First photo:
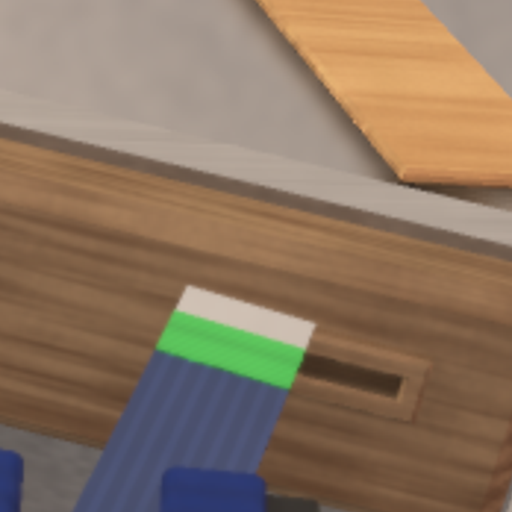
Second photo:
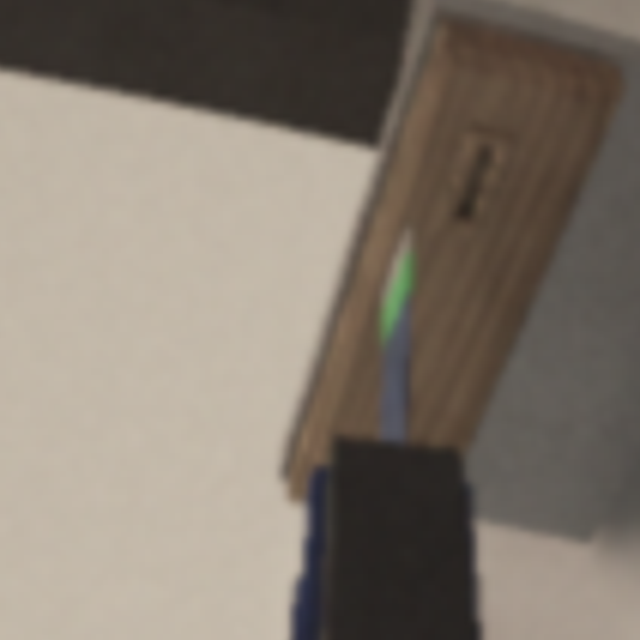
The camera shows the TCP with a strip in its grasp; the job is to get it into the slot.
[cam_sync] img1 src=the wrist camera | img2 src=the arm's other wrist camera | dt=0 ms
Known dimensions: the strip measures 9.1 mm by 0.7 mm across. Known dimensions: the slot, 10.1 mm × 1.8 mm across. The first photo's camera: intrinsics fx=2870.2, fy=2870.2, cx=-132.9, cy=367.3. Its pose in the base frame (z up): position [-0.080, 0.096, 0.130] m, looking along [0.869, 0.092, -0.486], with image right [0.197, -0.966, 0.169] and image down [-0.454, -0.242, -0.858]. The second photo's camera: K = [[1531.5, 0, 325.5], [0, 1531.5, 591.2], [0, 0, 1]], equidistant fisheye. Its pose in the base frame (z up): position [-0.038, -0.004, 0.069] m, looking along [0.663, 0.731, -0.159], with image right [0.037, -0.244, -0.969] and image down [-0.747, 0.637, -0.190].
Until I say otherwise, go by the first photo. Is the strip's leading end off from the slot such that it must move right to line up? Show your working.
Leading end at (250, 308), slot at (329, 373)
Gap along the axis ≈ 6.7 mm
Pushed straight in, it lands at (257, 267)
Its miss has a component of 87.0 px left
Scale that way ≈ 14.32 px/mm
Offset = 87.0 / 14.32 = 6.1 mm
Answer: yes
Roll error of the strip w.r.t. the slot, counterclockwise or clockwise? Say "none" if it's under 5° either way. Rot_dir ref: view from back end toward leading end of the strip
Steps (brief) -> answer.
Across its leading end, its midline runs from (186, 289) to (314, 328)
Matched to the slot, that would run from (186, 289) to (314, 328)
So it's rolled about 0°
Answer: none
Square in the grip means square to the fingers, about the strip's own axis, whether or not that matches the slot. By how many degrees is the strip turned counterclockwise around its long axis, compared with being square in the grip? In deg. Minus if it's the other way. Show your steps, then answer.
Across its leading end, its midline runs from (186, 289) to (314, 328)
Square in the fingers, that would run from (185, 297) to (316, 320)
So it's rolled about 8° clockwise
Answer: -8
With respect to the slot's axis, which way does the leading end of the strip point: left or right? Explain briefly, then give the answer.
Leading end at (250, 308)
20 mm back along its center line: (188, 442)
If it were straight, that would be at (224, 449)
The difference has a component of 36.1 px left
At about 16.22 px/mm, that's 36.1 / 16.22 = 2.2 mm
Its back end leans asin(2.2 / 20) = 6° that way, so its leading end points right
Answer: right
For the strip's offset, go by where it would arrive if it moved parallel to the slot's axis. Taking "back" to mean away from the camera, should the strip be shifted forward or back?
back
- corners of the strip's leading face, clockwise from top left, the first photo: (187, 285), (315, 323), (313, 332), (185, 294)
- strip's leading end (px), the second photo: (399, 255)
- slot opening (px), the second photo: (476, 185)
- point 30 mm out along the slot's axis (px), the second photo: (487, 360)
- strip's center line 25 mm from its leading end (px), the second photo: (393, 429)
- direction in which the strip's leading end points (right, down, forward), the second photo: [0.05, -0.82, 0.58]
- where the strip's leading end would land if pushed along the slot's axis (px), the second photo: (399, 220)
